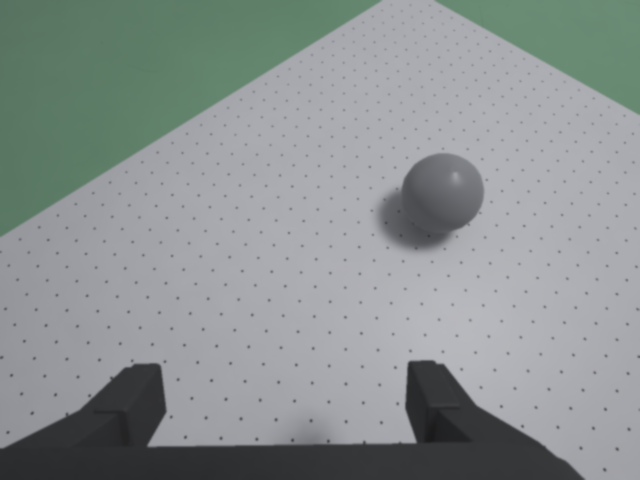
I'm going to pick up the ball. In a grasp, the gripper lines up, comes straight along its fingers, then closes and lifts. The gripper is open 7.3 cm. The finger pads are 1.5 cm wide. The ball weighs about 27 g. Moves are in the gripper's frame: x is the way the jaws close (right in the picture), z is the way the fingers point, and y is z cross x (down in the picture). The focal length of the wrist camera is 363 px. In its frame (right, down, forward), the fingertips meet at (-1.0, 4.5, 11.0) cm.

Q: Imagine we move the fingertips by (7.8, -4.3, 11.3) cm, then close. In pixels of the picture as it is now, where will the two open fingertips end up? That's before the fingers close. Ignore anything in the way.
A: (372, 197) and (498, 196)

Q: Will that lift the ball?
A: Yes
